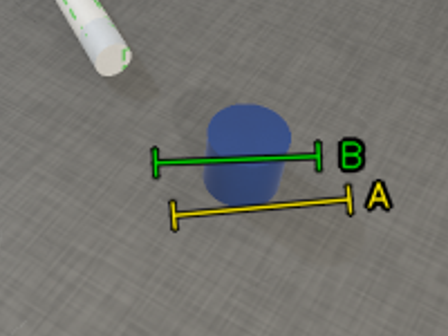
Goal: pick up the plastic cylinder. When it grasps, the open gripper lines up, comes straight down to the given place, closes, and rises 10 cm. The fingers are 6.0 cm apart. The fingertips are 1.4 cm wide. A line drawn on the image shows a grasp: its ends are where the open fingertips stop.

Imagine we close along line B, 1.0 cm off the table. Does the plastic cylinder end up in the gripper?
Yes.
